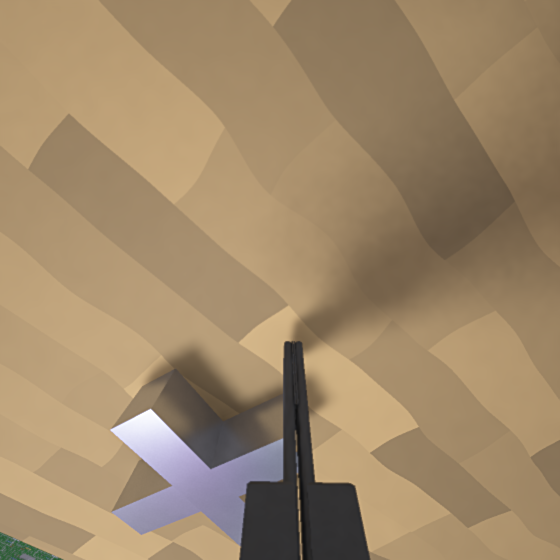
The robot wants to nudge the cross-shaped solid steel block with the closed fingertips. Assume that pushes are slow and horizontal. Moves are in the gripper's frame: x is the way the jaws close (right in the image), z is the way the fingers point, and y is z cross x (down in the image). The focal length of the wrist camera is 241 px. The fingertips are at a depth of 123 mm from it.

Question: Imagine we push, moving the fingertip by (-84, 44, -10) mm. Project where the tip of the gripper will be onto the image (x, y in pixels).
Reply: (141, 418)

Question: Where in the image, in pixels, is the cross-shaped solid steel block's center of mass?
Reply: (212, 464)

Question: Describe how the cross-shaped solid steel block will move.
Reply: It slides, and turns counterclockwise by about 35° (seen from above).
